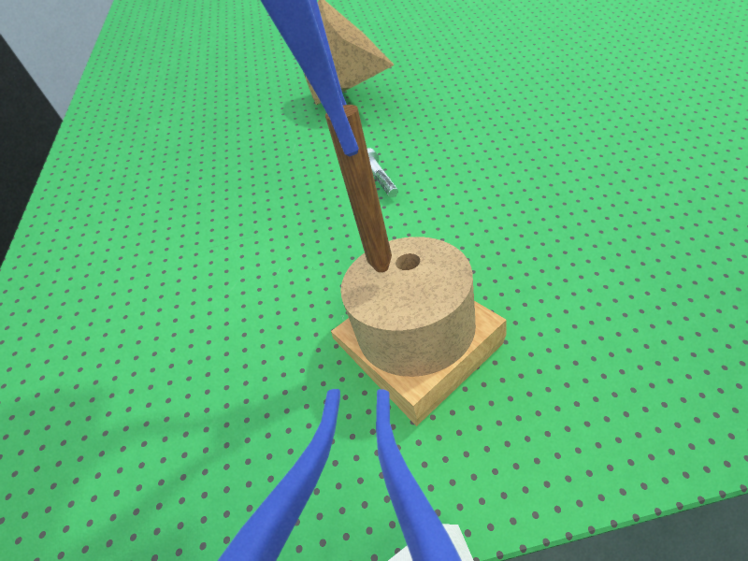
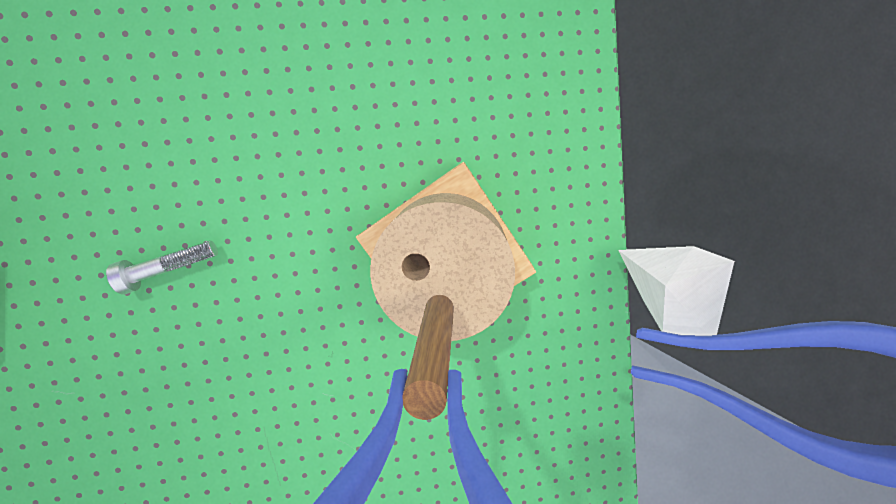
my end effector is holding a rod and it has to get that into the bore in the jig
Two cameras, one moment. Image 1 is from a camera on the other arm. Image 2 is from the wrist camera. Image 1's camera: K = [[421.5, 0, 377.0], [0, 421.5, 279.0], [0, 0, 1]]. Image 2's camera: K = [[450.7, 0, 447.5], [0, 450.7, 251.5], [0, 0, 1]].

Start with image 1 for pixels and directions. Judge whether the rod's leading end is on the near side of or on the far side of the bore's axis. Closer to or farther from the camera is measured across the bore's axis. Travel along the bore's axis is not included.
Near side

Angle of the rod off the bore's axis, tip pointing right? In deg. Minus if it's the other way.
0

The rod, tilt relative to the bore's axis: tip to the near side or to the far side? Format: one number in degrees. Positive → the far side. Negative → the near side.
0
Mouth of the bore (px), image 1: [407, 261]
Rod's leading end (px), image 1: [382, 268]
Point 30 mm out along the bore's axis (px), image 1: [399, 221]
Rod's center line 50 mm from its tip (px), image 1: [362, 191]
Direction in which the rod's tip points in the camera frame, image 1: [0.20, 0.71, 0.67]
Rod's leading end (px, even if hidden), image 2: [440, 302]
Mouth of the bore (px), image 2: [415, 267]
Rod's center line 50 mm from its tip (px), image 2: [433, 346]
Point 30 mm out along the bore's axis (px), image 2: [408, 284]
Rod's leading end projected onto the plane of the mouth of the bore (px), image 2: [441, 294]
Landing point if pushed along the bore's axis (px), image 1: [385, 282]
